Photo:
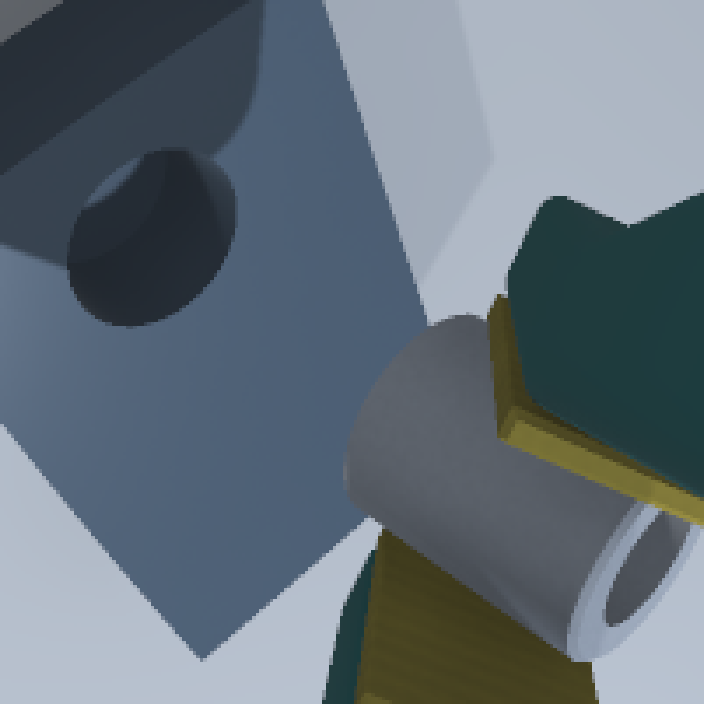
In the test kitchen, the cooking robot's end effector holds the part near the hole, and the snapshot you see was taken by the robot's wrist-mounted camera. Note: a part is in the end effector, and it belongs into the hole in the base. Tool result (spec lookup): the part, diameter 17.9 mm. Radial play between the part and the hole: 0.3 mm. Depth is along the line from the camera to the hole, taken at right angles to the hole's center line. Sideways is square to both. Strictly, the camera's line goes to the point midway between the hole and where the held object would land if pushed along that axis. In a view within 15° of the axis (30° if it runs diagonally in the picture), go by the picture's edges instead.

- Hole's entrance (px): (154, 239)
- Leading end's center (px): (424, 416)
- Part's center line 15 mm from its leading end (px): (576, 513)
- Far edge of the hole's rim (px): (208, 284)
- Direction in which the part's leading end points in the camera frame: [-0.75, -0.43, 0.51]

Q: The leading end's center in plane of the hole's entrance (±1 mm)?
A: No
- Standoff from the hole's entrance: 32.9 mm
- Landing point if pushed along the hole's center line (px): (200, 234)

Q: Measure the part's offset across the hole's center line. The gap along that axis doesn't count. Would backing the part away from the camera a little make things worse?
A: Yes

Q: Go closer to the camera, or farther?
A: Closer.

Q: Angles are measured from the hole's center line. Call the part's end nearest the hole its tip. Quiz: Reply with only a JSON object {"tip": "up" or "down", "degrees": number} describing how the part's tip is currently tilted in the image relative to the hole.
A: {"tip": "down", "degrees": 5}

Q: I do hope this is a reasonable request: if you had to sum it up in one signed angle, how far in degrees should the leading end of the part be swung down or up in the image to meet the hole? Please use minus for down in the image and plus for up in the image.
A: +5°

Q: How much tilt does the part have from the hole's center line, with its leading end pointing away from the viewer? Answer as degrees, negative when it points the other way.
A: -4

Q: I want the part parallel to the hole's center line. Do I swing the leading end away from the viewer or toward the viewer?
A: Away
